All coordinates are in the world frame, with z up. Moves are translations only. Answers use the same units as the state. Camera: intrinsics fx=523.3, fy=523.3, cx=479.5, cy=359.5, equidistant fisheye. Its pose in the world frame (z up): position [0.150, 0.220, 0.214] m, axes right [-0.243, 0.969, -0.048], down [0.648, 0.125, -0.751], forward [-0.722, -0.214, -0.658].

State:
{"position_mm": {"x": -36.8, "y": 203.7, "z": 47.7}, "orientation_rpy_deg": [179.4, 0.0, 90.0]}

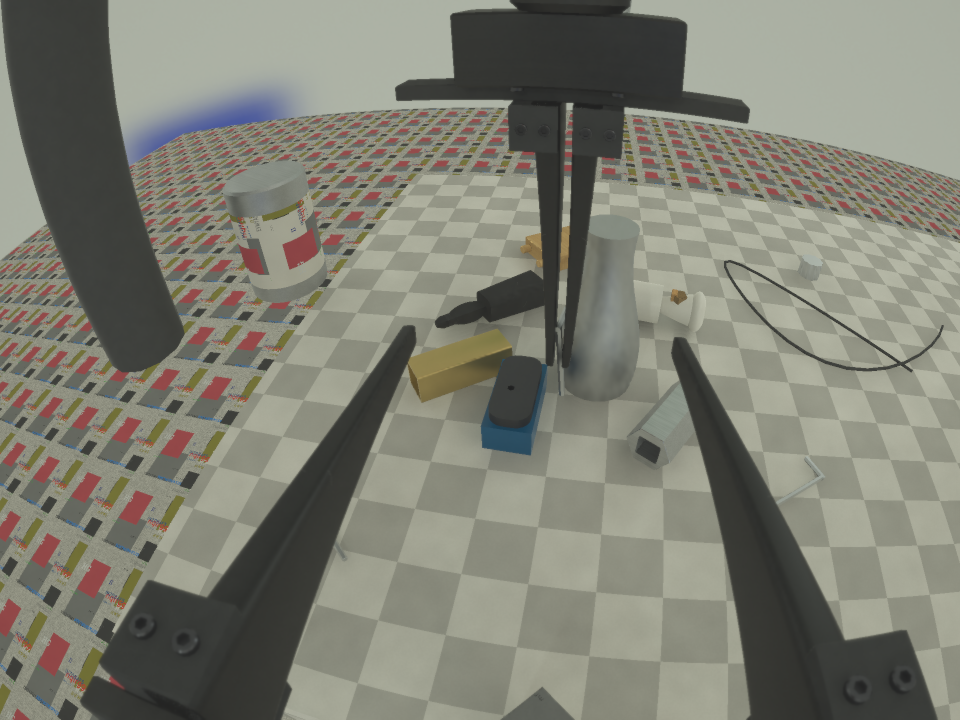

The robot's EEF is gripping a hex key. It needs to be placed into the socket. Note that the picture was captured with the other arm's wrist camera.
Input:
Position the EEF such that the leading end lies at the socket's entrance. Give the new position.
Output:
{"x": -39.4, "y": 176.8, "z": 44.9}
